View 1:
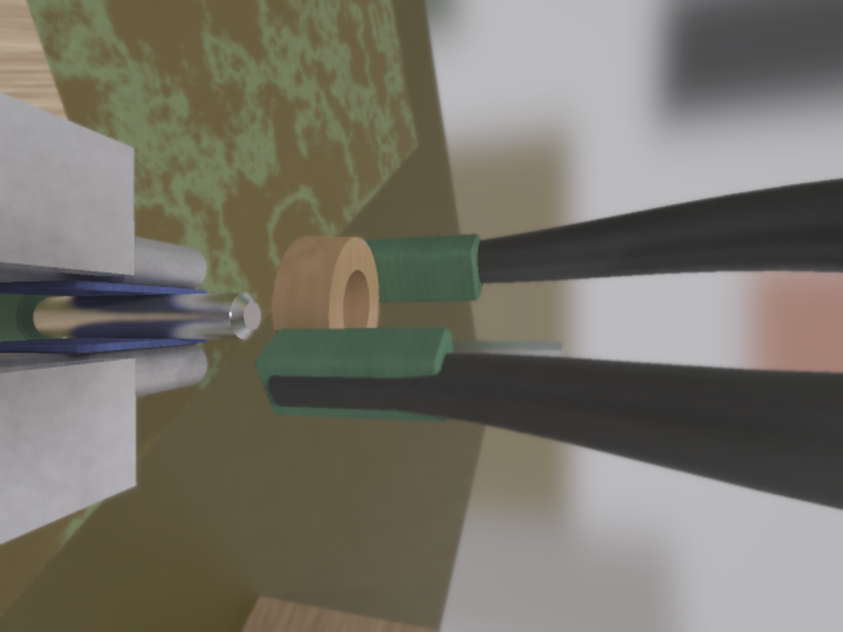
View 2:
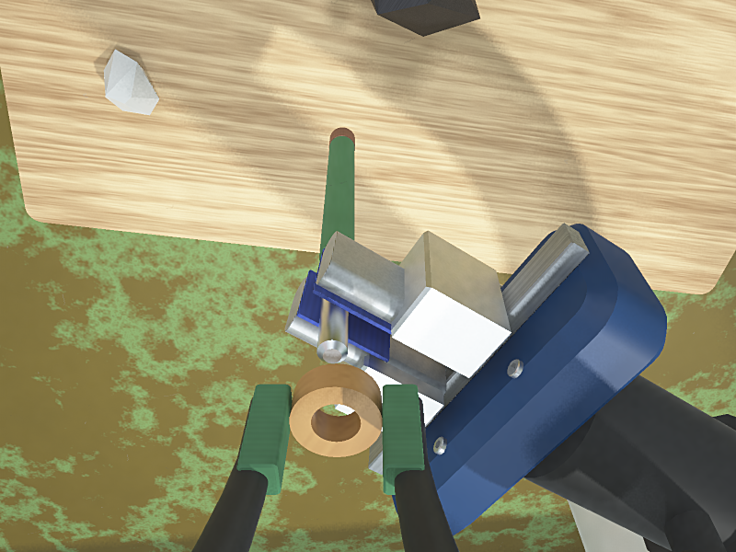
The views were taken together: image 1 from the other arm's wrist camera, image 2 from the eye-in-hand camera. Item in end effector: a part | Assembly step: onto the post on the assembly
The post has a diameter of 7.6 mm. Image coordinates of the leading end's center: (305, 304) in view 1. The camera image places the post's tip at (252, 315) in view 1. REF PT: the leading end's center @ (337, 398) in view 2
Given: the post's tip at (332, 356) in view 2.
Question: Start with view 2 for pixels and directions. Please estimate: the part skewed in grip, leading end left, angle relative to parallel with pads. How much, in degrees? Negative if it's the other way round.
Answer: +0.3
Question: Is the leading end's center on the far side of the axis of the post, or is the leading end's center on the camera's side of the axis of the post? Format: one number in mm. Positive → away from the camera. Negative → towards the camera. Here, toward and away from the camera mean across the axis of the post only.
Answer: +2.9
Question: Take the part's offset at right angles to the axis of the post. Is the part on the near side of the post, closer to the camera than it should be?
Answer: No
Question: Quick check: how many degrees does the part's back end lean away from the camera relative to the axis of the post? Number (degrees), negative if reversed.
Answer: -4.3
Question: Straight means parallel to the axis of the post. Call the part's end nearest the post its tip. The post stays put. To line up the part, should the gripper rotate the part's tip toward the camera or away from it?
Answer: Rotate the tip 4.3° toward the camera.
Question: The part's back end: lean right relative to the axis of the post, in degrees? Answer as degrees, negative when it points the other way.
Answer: -1.4
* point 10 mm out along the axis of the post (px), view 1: (307, 315)
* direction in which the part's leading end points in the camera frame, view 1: [-0.97, -0.05, 0.23]
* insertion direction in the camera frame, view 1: [-0.96, 0.01, 0.29]
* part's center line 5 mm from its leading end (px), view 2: (336, 412)
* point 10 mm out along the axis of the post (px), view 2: (330, 384)
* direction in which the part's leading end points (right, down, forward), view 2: [-0.01, -0.49, 0.87]
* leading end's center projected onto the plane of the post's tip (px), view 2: (338, 365)
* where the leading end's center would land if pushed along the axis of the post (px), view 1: (241, 305)
